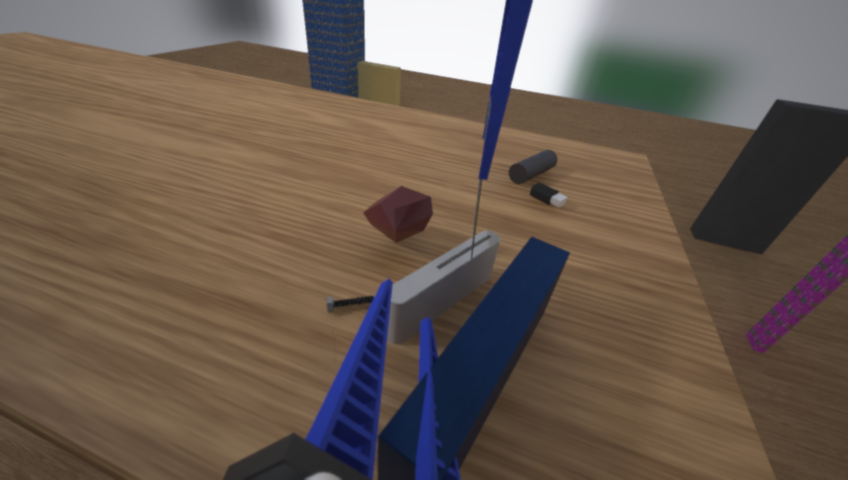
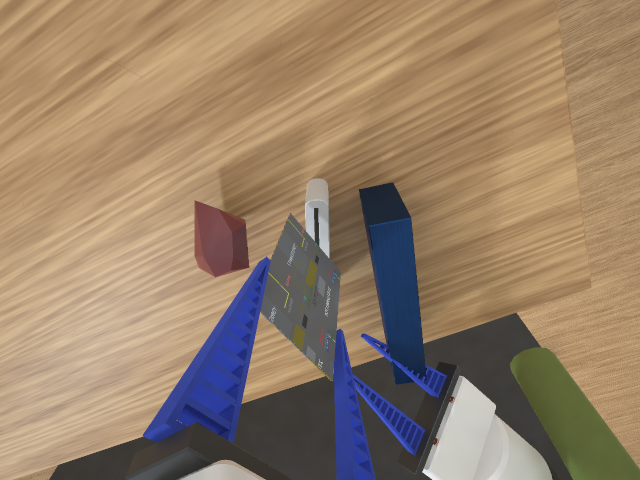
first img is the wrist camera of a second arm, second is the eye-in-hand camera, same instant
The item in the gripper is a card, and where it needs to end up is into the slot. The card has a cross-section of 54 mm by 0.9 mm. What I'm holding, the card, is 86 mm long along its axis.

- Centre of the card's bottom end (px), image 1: [473, 236]
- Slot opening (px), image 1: [465, 250]
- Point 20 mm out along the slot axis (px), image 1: [470, 227]
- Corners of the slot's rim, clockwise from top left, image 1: [436, 266], [488, 234], [491, 236], [439, 269]
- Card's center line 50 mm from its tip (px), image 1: [482, 167]
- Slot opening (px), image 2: [317, 245]
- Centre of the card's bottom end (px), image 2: [316, 244]
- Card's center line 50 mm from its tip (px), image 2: [306, 292]
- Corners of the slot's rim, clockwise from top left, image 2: [313, 208], [318, 208], [320, 277], [316, 277]
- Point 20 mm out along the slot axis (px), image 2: [317, 261]
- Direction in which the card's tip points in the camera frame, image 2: [0.10, -0.50, 0.86]
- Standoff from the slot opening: 9 mm
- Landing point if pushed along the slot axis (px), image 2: [316, 237]
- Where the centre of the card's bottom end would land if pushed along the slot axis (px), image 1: [471, 246]
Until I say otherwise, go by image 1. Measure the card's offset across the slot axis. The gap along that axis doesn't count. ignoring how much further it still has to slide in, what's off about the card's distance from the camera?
it's too far
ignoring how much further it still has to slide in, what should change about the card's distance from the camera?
make it closer
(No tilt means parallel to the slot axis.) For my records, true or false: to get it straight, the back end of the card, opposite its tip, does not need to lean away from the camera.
True
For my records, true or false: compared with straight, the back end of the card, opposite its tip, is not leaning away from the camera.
False
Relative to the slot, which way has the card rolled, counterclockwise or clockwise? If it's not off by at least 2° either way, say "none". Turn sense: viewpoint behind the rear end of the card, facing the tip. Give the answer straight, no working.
Counterclockwise
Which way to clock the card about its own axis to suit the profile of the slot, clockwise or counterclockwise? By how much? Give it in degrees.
Clockwise, 36°
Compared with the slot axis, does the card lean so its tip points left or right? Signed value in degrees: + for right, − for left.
4
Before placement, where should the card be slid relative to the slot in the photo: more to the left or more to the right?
It should be slid more to the left.
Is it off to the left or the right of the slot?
right
